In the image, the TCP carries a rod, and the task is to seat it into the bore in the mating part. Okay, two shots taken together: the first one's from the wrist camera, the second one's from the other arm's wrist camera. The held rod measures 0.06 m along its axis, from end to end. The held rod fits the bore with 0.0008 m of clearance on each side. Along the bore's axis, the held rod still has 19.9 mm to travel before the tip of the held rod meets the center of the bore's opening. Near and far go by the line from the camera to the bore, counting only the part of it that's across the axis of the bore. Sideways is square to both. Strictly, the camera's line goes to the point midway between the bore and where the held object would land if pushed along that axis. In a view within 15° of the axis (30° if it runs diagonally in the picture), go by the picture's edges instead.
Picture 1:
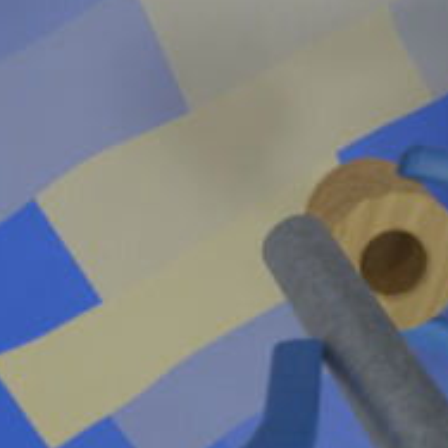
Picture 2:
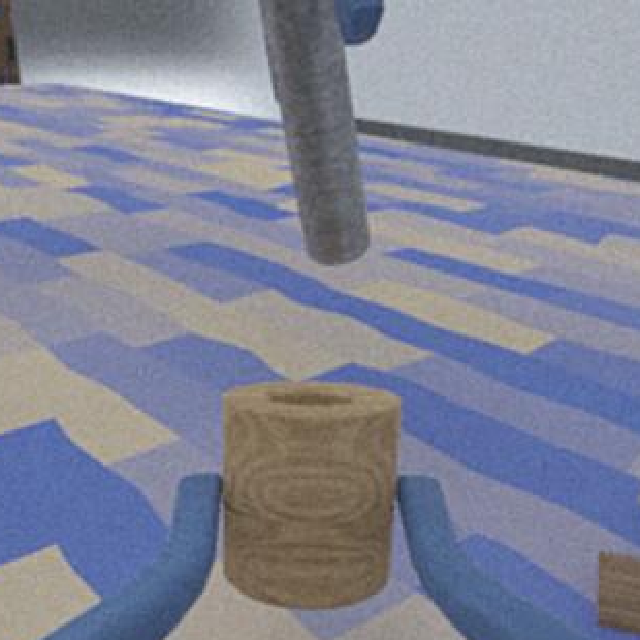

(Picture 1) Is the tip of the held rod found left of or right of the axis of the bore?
Left
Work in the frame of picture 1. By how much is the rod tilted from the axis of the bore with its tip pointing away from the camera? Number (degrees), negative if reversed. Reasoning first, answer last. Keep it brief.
Tip at (292, 240)
30 mm back along its center line: (374, 366)
If it were straight, that would be at (317, 311)
The difference has a component of 83.4 px away from the camera
At about 7.05 px/mm, that's 83.4 / 7.05 = 11.8 mm
Its tail end leans asin(11.8 / 30) = 23° that way, so its tip points toward the camera
Final answer: -23
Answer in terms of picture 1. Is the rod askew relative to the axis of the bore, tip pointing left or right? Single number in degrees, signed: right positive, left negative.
-5
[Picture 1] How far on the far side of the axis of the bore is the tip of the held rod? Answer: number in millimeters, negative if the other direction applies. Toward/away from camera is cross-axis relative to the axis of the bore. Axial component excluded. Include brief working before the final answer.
Picture 1: tip at (292, 240), bore at (394, 264)
Picture 2: tip at (340, 255), bore at (311, 396)
Let g be the gap along the axis, d the offset away from picture 1's camera, and s the offset to the right in picture 1
s ≈ -13.3 mm
In picture 1 it looks -11.7 mm out along the axis: 0.38 g + 0.92 d + 0.1 s = -11.7
In picture 2 it looks 23.9 mm out along the axis: 0.98 g - 0.14 d - 0.13 s = 23.9
Solving: g = 19.8 mm, d = -19.5 mm
Final answer: -19.5
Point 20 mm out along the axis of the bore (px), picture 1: (419, 304)
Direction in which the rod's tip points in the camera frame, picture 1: [-0.39, -0.65, 0.65]
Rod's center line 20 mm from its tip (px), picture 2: (320, 132)
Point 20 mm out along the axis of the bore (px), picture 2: (316, 256)
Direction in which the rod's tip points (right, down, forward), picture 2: [0.21, 0.77, 0.61]
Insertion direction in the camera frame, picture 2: [-0.02, 0.95, 0.31]
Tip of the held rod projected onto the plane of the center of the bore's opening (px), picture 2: (335, 371)
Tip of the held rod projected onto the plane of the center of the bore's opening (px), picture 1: (280, 206)
